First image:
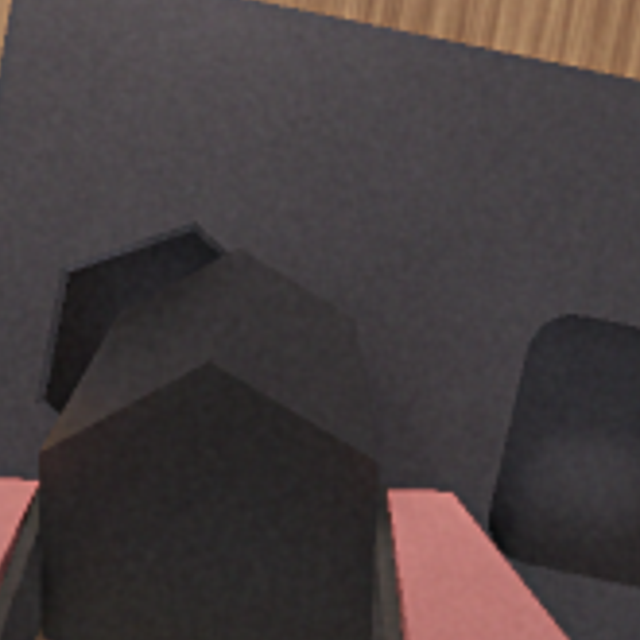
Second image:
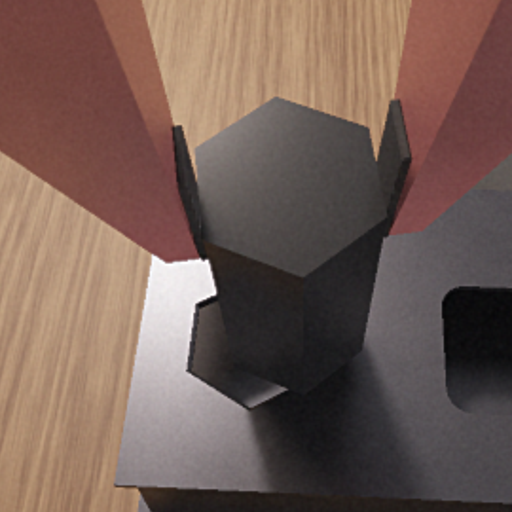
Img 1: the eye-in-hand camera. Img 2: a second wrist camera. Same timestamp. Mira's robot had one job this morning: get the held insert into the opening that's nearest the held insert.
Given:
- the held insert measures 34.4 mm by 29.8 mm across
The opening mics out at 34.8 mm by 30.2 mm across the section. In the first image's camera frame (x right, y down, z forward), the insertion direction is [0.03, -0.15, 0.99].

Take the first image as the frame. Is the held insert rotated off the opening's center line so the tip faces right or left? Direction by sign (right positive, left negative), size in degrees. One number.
+1
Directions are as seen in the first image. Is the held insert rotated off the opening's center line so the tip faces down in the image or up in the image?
up
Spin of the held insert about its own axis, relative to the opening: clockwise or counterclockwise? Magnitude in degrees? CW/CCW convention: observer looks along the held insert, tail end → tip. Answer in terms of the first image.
counterclockwise, 10°
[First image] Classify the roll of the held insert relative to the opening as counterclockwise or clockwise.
counterclockwise
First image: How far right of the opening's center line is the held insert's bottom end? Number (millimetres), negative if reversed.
+9.4
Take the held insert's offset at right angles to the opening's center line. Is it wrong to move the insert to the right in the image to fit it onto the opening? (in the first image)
Yes
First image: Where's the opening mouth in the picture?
[167, 360]
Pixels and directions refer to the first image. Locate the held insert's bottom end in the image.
[236, 383]
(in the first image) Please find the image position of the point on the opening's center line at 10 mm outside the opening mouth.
[162, 366]
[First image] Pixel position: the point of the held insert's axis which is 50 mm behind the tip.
[217, 491]
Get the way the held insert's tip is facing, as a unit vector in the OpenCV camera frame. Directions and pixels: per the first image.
[0.05, -0.27, 0.96]
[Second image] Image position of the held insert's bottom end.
[293, 324]
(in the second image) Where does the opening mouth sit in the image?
[255, 339]
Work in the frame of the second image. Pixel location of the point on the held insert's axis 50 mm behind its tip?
[290, 232]
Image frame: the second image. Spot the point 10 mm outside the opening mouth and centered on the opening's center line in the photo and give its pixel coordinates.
[253, 320]
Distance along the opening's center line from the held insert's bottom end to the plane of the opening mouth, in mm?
9.1 mm
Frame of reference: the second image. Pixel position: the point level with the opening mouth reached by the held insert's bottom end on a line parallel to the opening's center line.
[294, 341]
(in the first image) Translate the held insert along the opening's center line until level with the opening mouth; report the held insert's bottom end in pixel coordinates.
[237, 377]
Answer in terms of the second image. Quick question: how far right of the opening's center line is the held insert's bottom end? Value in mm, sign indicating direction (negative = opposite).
+9.5
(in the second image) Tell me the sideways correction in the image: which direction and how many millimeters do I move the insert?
Left, 9.5 mm
